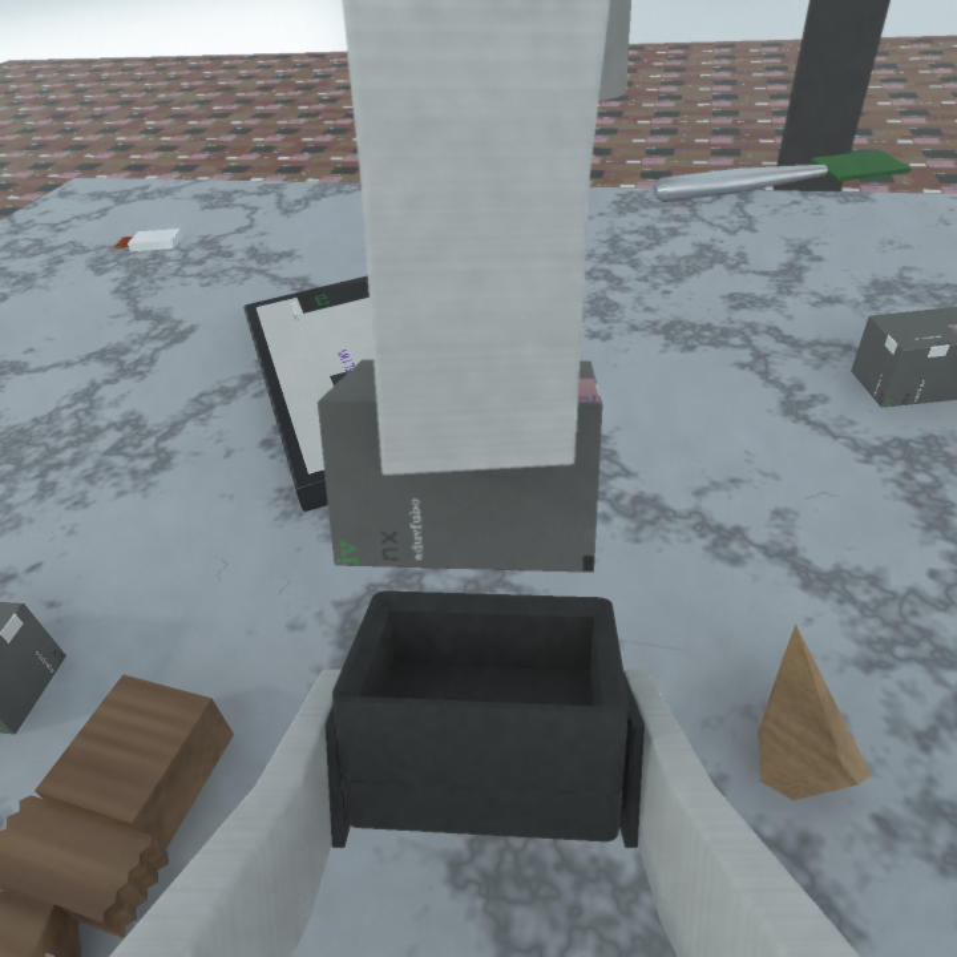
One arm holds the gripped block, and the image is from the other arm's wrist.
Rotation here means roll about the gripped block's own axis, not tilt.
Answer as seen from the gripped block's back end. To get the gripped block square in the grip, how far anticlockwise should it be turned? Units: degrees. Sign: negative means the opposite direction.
12
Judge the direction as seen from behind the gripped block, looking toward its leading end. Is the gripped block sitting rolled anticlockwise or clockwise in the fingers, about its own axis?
clockwise
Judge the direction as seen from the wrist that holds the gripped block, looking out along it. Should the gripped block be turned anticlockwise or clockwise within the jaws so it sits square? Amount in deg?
anticlockwise, 12 degrees
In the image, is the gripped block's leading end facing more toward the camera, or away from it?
away
